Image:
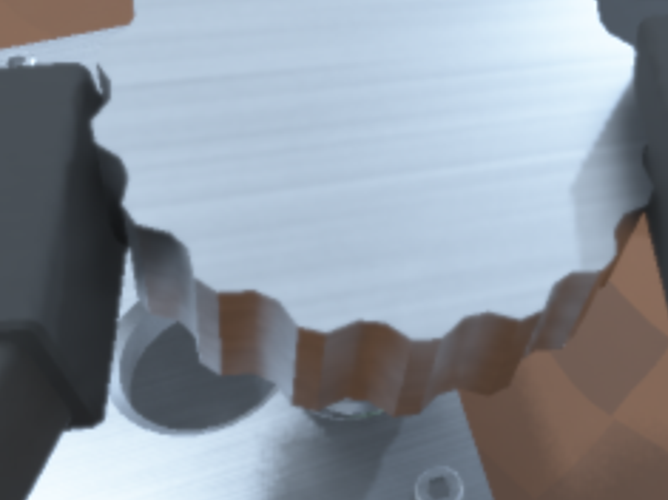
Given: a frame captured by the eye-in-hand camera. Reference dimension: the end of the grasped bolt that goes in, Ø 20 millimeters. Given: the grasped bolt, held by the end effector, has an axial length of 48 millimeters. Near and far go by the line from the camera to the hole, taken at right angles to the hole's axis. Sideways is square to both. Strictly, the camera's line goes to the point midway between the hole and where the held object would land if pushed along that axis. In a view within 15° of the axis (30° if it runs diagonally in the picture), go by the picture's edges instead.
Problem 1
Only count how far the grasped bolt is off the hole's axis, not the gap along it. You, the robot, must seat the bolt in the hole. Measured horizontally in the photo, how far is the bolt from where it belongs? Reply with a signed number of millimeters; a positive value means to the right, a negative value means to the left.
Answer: +16.5 mm
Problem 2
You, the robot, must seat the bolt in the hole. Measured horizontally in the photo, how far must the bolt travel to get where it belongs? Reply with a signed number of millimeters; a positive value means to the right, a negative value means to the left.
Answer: -16.5 mm
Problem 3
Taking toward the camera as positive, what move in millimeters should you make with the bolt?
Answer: -8.5 mm
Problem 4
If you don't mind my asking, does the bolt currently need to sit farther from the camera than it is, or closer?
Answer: farther
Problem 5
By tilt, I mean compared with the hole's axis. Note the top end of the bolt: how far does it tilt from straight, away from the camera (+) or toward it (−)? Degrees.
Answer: -8°
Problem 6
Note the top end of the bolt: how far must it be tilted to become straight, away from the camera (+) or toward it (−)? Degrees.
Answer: 8°
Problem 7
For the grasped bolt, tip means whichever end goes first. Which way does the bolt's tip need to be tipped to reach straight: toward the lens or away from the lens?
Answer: Toward the lens, by 8°.
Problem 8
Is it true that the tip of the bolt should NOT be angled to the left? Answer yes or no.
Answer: yes
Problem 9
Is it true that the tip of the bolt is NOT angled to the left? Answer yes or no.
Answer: no
